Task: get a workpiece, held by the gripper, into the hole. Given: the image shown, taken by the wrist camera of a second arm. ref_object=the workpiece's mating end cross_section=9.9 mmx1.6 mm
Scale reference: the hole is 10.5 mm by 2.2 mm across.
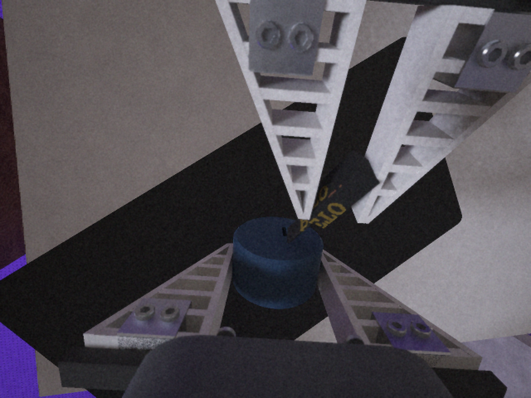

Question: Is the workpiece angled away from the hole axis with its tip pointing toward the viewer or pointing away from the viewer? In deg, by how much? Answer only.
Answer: Away, 20°

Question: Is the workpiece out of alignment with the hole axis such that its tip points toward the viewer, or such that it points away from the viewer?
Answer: Away

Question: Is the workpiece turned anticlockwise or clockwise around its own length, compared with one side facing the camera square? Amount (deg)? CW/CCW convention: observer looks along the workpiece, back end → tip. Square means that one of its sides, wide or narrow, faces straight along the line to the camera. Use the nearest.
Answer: Anticlockwise, 33°

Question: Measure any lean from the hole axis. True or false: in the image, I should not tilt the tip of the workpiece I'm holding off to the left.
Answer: True

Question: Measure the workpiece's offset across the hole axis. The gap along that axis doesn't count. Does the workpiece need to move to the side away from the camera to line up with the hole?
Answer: Yes

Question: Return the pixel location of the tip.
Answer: [288, 235]

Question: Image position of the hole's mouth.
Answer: [284, 230]

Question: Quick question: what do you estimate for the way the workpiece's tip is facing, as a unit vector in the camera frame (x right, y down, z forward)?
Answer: [-0.50, 0.60, 0.62]

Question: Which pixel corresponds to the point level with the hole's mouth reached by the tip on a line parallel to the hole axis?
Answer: [287, 241]
